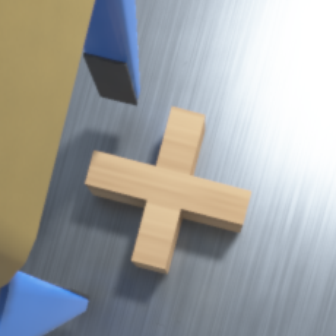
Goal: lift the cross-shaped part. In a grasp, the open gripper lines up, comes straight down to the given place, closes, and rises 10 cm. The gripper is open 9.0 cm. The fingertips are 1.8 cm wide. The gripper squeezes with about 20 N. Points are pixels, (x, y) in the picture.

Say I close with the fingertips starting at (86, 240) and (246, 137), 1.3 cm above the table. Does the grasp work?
Yes
